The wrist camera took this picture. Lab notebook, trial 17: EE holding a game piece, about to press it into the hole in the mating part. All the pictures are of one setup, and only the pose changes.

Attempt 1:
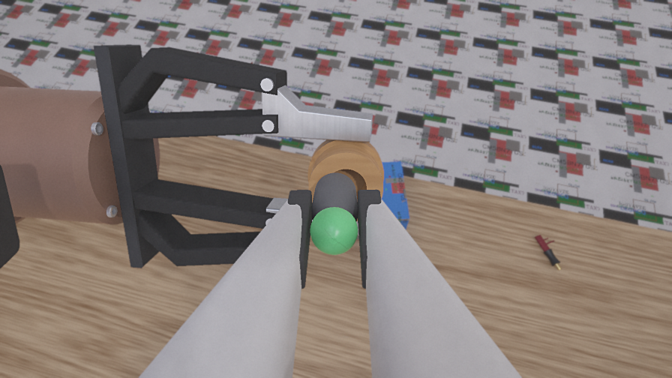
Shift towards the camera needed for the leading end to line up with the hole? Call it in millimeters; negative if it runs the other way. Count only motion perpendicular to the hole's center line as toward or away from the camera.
0.7
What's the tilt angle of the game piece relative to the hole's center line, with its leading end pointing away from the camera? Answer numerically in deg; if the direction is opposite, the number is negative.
3
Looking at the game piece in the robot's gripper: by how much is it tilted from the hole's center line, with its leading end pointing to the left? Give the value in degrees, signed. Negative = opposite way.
1
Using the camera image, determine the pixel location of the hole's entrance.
(345, 188)

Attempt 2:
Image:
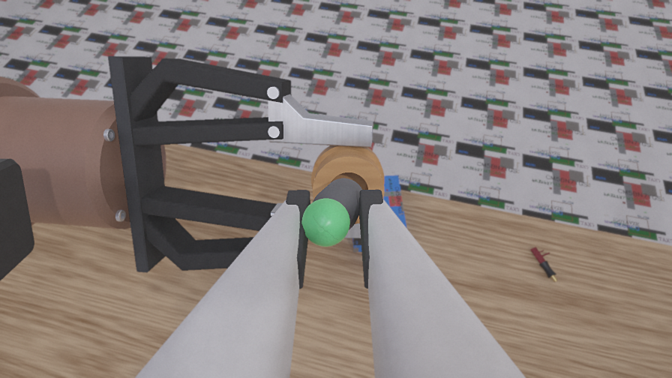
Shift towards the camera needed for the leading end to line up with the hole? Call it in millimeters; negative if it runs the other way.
-0.2
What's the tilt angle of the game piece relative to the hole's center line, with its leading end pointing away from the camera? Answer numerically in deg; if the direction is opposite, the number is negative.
8
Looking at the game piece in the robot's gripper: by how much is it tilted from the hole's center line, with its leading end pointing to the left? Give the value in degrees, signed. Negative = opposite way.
-9
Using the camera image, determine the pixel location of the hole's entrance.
(348, 191)

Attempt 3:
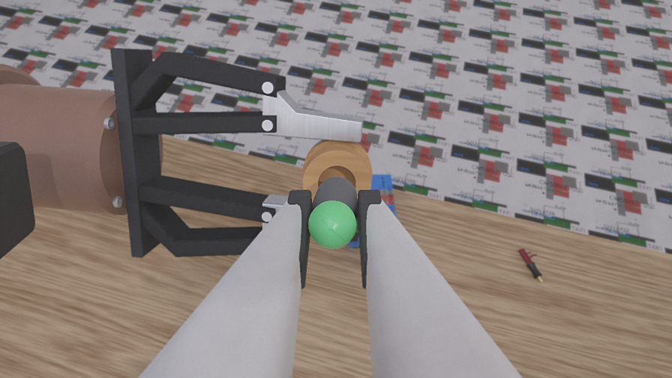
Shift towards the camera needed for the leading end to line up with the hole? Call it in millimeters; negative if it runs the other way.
-0.1
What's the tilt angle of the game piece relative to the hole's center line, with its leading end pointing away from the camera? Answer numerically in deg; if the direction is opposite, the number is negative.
6
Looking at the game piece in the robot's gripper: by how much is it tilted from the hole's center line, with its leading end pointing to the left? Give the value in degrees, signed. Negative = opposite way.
-2
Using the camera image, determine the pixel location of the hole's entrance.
(336, 184)

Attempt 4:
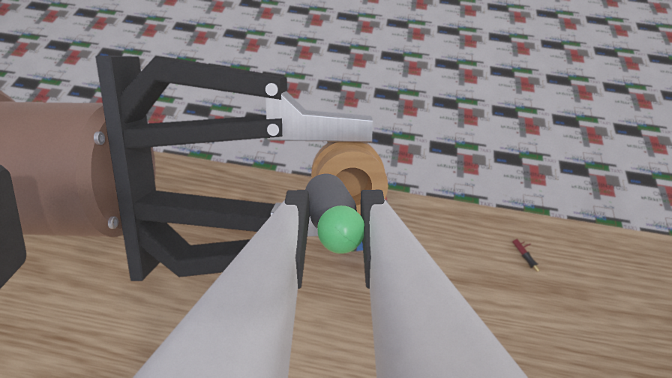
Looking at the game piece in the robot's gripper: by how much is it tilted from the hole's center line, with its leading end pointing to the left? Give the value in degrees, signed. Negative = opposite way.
5
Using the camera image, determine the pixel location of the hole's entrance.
(352, 187)

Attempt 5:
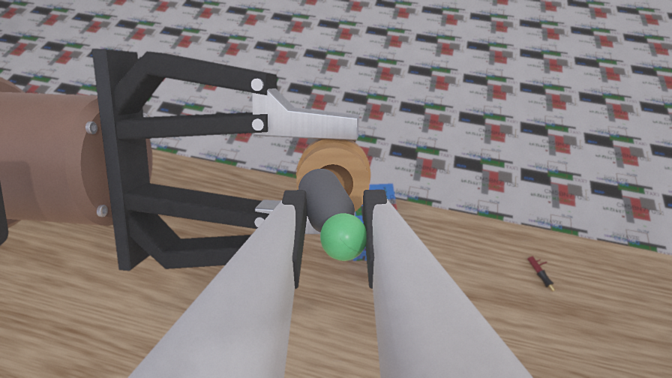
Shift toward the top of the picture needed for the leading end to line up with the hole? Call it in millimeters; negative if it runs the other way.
-0.5
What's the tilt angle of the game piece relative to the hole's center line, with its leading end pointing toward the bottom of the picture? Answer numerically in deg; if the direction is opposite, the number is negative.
-9
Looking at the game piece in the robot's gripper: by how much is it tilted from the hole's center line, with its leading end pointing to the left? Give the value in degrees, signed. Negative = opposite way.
15
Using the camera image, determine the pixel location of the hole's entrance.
(332, 184)

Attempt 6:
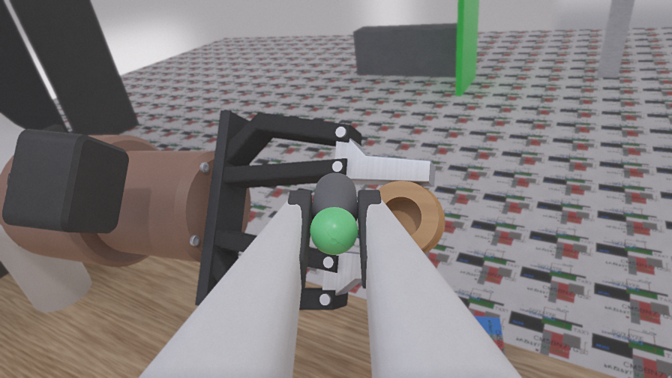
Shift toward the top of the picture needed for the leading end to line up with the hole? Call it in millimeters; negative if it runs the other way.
-8.6
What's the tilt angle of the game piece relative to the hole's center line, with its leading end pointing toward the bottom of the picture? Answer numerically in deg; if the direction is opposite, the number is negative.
-26
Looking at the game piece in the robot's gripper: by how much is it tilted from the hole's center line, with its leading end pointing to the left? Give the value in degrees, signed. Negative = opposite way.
14
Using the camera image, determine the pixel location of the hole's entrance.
(400, 217)
